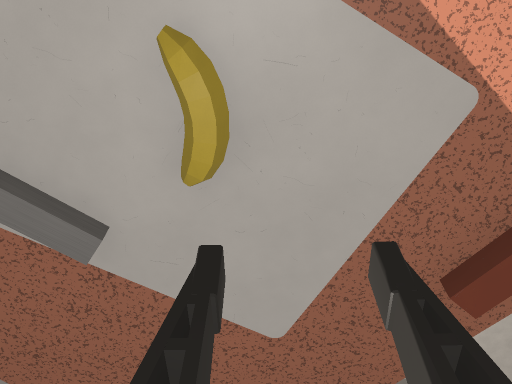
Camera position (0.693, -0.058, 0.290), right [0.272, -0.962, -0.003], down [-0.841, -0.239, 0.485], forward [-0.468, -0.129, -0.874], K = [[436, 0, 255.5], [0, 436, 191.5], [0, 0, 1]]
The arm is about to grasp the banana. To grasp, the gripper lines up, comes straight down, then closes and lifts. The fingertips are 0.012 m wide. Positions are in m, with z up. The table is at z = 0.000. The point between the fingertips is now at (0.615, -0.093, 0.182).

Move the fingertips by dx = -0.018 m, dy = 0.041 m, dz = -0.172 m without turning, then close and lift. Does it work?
Yes.

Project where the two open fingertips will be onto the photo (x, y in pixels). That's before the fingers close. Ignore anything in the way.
(174, 107) and (242, 105)

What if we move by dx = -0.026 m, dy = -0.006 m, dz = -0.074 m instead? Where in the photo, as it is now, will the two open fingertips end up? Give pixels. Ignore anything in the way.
(233, 212) and (325, 210)

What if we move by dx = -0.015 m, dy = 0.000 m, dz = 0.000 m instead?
(213, 298) and (351, 295)

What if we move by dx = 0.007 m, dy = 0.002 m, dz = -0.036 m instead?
(231, 188) and (351, 185)

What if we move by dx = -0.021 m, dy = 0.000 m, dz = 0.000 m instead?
(209, 311) and (344, 309)
